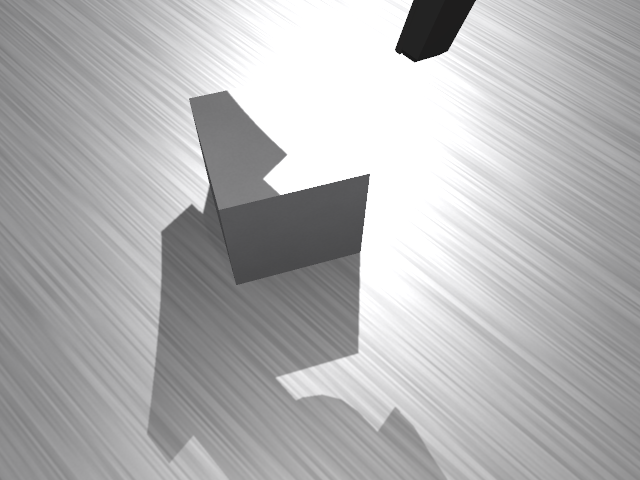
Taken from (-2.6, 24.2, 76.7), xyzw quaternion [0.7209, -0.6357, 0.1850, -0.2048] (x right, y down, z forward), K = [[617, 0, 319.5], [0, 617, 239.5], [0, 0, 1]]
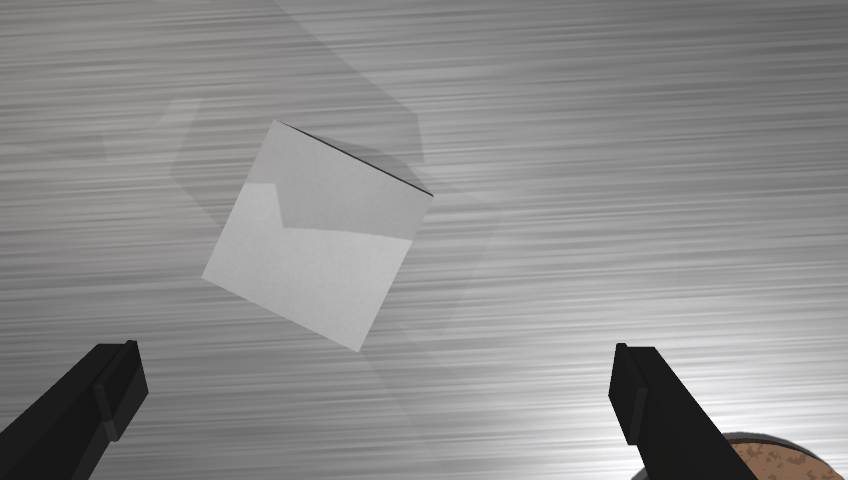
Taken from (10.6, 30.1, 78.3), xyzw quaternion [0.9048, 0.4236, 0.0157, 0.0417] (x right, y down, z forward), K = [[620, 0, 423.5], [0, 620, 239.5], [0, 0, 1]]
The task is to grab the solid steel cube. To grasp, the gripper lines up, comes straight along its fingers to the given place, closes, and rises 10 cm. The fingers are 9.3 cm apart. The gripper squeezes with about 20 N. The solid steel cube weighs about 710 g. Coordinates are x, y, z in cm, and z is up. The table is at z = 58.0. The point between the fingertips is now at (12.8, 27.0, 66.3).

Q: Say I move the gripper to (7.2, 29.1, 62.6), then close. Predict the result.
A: It slips out as the fingers close.

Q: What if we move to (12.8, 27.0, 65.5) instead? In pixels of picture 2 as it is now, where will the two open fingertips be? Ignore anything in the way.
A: (160, 355) and (600, 358)

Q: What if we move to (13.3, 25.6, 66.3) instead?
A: (106, 431) and (569, 434)
